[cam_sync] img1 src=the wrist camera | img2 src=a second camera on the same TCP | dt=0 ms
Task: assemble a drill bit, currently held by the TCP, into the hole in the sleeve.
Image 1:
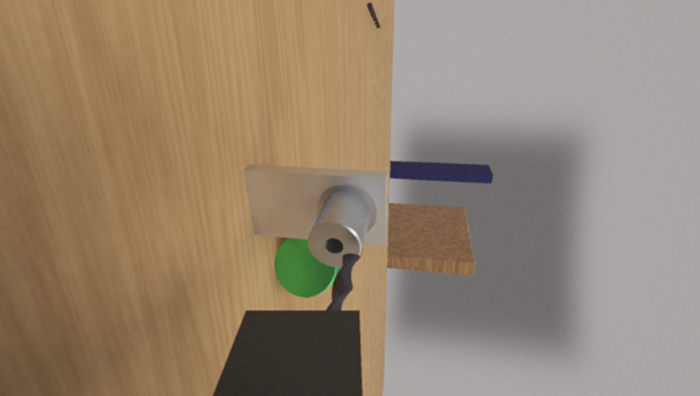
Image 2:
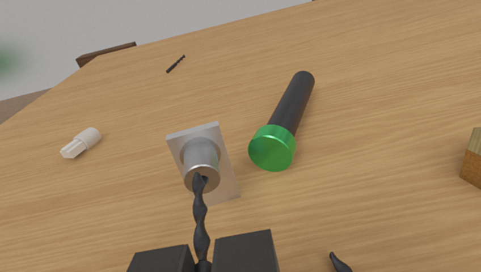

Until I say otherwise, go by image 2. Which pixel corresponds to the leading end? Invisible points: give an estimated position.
[198, 176]
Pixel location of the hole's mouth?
[202, 180]
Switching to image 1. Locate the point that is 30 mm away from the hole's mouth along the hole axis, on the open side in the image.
[304, 325]
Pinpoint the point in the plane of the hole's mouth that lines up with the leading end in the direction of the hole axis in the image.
[354, 247]
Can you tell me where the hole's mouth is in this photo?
[334, 246]
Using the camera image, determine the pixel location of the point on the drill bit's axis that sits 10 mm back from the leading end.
[344, 280]
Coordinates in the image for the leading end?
[351, 256]
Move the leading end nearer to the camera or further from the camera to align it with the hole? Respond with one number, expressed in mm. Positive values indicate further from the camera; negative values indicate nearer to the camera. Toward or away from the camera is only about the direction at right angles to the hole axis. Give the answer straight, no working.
1.8
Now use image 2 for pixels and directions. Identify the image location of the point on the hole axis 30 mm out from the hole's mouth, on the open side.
[206, 238]
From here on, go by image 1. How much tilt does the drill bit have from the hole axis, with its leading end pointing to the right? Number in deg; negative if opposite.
0
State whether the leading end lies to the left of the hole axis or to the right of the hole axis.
Right
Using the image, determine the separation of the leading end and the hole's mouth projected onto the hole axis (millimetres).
4.4
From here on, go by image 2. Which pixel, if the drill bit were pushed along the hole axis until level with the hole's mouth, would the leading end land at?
[197, 169]
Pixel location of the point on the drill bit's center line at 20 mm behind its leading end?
[200, 213]
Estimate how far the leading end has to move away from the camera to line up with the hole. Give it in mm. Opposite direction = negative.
5.6
